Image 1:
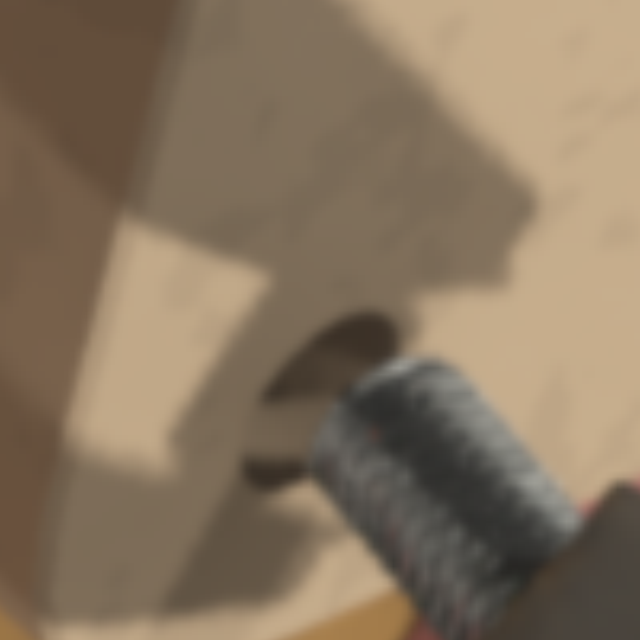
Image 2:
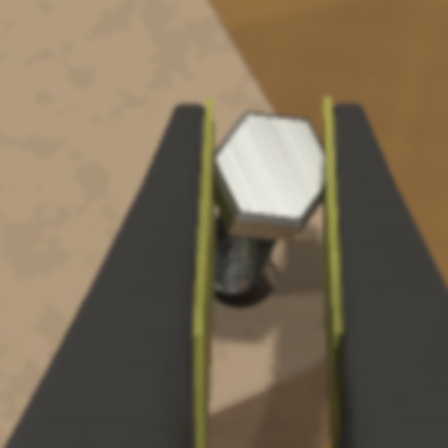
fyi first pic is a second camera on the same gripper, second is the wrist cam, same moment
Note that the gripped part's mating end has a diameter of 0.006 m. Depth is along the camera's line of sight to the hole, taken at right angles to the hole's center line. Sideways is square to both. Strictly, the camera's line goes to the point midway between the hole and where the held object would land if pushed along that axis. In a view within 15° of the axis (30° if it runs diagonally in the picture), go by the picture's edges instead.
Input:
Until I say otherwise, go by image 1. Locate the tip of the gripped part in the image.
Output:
[386, 424]

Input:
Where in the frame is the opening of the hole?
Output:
[321, 401]

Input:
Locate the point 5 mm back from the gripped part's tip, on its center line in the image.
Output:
[468, 524]

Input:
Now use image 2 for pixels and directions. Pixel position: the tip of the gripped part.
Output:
[231, 262]

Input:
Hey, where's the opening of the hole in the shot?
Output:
[239, 275]

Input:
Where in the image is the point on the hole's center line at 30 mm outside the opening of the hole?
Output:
[246, 100]

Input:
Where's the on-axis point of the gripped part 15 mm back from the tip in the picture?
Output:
[253, 212]

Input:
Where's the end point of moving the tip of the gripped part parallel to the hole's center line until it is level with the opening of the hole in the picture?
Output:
[231, 275]

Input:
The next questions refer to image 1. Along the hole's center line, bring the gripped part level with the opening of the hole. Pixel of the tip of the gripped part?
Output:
[333, 381]

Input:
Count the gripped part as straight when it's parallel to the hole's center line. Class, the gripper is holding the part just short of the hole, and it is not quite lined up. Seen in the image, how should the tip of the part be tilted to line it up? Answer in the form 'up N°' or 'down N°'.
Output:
down 9°

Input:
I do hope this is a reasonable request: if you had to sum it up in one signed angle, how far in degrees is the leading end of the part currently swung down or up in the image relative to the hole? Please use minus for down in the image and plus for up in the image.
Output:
+9°

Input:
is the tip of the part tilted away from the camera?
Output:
yes

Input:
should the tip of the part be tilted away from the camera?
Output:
no

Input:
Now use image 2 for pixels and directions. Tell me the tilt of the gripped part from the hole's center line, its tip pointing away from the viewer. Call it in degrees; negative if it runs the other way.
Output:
12

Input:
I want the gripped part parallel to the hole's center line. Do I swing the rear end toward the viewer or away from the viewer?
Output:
Away
